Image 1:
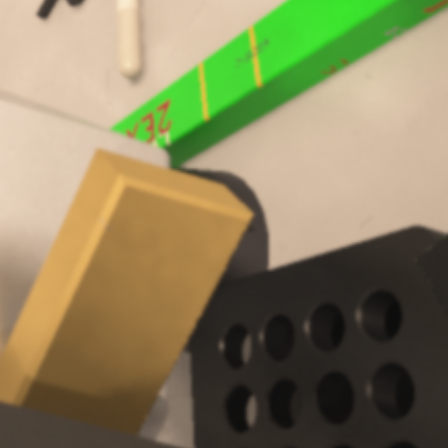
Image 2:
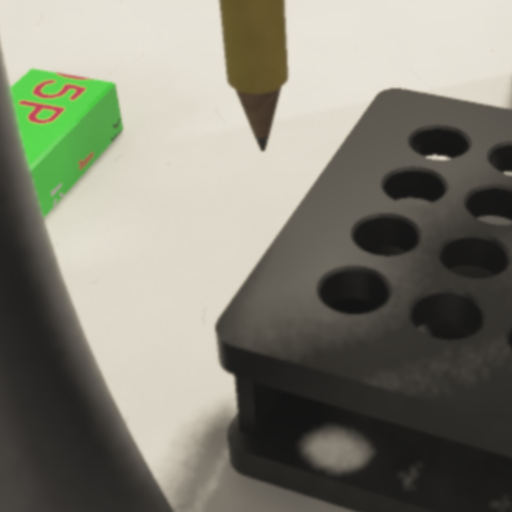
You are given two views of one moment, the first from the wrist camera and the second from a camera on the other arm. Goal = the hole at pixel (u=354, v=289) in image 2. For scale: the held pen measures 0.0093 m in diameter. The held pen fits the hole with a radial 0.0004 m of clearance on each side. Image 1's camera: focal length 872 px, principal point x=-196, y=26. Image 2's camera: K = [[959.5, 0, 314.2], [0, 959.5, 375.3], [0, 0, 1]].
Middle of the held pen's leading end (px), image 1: x=253, y=228
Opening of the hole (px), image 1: x=234, y=345
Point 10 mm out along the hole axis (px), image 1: x=197, y=335
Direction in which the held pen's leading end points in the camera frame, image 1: [0.95, 0.29, 0.12]
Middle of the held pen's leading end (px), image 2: x=263, y=150
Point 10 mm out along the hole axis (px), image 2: x=355, y=233
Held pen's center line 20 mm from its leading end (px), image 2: x=254, y=28
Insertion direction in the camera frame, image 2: [0.01, 0.70, 0.71]
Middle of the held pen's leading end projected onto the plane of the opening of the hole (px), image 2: x=265, y=188
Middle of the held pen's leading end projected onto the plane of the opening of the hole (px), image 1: x=280, y=236
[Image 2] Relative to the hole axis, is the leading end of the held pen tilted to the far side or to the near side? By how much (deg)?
0 deg
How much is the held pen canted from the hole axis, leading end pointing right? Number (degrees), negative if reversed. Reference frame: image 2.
1
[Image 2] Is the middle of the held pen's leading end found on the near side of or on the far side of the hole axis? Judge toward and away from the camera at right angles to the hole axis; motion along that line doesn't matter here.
Far side
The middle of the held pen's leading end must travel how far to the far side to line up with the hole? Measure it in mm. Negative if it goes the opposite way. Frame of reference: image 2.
-25.5
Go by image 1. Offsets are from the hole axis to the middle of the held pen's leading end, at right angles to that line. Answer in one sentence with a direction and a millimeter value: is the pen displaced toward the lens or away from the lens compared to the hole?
It is displaced 8.7 mm toward the lens.
